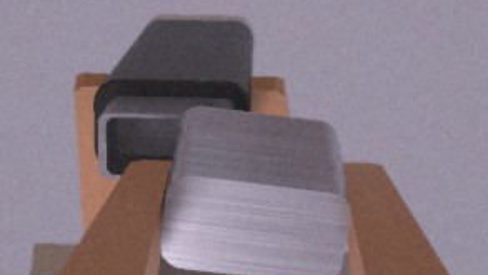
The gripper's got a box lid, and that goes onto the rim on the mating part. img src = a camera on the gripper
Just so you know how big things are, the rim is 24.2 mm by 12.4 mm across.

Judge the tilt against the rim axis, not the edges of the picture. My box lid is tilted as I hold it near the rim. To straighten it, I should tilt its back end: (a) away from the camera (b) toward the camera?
b
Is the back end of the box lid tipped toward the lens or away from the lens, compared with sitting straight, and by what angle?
Away from the lens, 10°
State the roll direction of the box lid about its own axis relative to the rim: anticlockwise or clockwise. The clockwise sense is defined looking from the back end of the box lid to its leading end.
Clockwise
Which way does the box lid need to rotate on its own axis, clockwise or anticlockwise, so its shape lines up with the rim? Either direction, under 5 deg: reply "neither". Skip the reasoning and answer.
Anticlockwise
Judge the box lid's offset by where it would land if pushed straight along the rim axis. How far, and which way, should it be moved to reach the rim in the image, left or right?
16.2 mm left
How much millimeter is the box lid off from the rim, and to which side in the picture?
16.2 mm to the right
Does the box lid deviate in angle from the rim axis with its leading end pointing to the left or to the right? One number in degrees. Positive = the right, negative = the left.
-2
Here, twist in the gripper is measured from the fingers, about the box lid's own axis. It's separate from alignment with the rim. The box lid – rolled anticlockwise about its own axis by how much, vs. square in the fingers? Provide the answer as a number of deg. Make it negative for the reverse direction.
-7
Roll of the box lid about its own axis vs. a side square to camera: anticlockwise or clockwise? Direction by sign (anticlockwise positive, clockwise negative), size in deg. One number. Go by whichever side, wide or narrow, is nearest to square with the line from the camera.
-7
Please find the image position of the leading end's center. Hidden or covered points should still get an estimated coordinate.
[255, 154]
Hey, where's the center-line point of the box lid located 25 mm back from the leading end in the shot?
[255, 227]
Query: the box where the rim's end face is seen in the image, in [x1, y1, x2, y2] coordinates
[97, 112, 232, 182]
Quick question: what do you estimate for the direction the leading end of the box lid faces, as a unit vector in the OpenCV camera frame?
[0.03, -0.39, 0.92]
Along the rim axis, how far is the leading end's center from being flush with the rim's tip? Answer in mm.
1.7 mm
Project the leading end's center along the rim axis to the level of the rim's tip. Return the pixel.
[255, 151]
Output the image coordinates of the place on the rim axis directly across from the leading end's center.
[164, 150]
